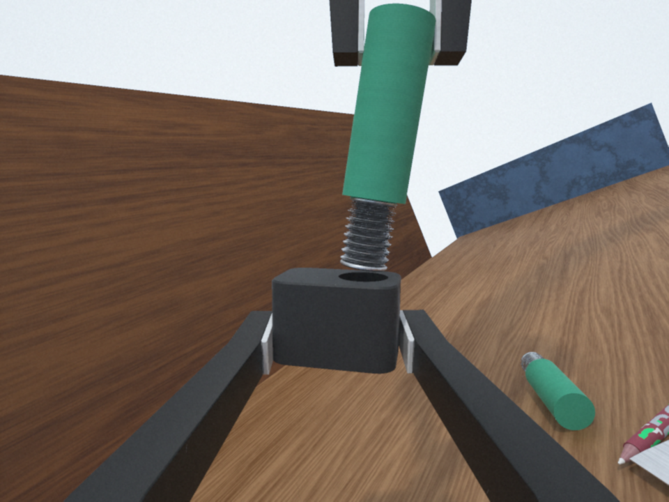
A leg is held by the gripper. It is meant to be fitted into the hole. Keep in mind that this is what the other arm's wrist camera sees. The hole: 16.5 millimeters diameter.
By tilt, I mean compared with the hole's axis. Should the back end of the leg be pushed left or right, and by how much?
Left, 8°

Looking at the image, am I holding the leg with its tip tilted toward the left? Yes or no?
Yes
